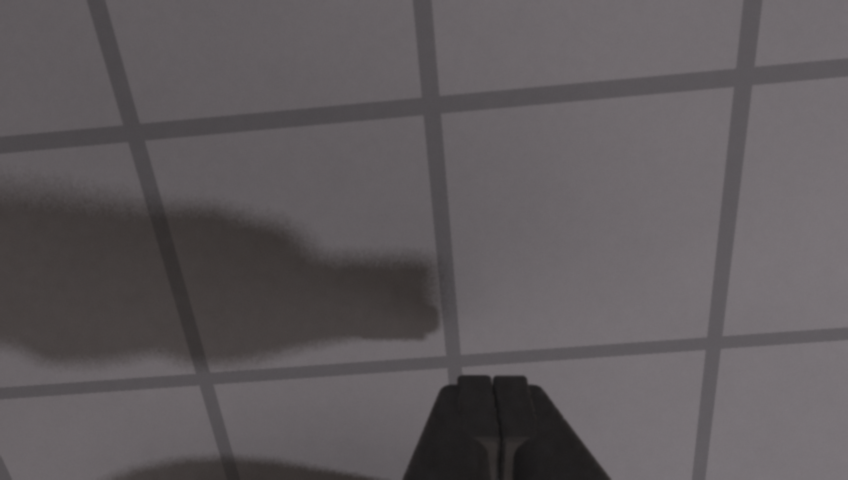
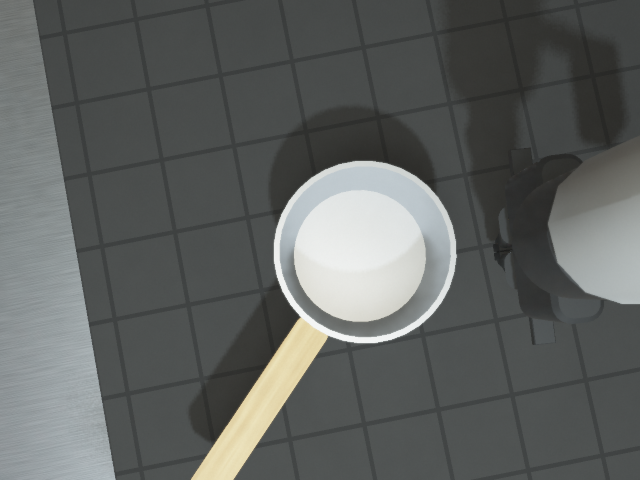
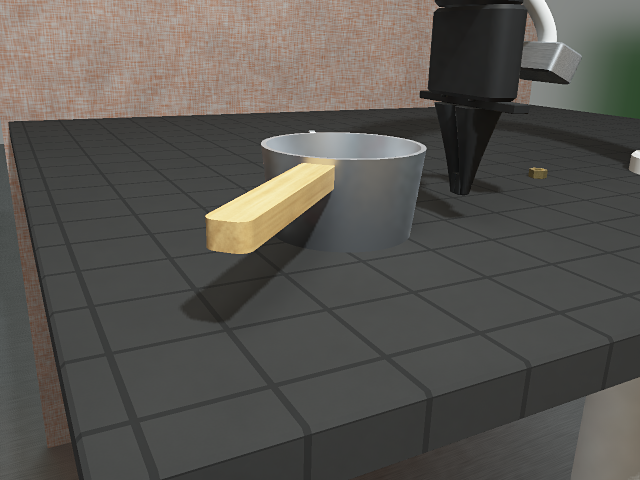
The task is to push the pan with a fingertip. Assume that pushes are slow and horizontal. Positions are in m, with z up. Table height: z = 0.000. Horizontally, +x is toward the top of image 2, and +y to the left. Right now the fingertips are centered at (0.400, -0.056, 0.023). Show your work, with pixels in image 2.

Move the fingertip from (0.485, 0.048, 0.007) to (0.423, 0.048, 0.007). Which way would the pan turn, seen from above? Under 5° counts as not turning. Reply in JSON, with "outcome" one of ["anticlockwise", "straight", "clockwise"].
Center of mass: (353, 266)
Path: (349, 136) to (350, 222)
Looking along the push, its line passes 0.001 m right of the center of mass.
That leaves almost no lever to turn it.
Answer: {"outcome": "straight"}
